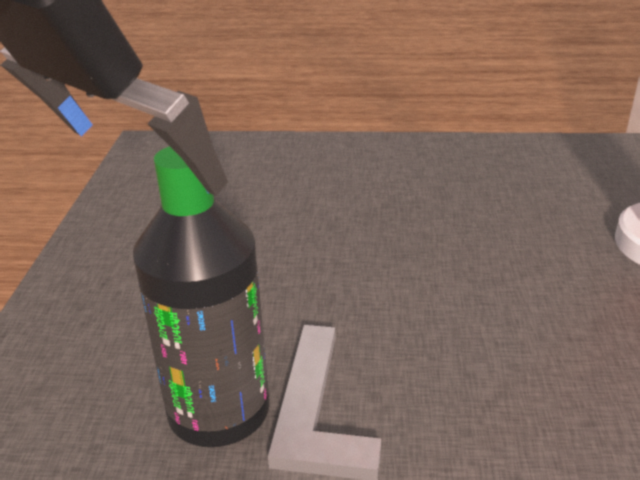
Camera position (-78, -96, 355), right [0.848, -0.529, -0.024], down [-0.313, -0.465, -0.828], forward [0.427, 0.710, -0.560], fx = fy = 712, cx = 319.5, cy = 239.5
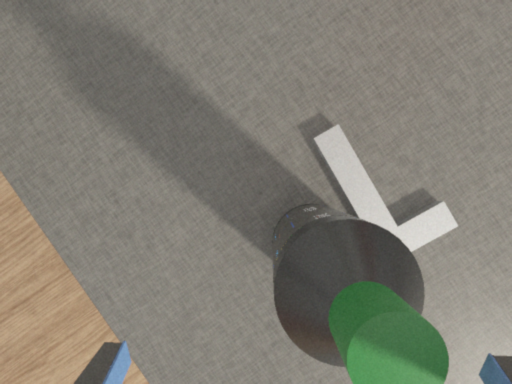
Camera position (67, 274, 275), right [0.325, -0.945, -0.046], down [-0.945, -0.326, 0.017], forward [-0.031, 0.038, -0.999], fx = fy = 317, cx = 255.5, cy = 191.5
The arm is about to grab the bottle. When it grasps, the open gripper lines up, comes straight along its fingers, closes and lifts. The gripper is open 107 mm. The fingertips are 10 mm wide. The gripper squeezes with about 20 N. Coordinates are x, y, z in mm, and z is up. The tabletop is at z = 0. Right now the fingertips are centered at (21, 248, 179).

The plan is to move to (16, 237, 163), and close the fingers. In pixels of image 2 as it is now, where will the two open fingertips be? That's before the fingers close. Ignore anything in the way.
(172, 351) and (477, 362)

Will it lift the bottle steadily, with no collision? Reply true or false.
false
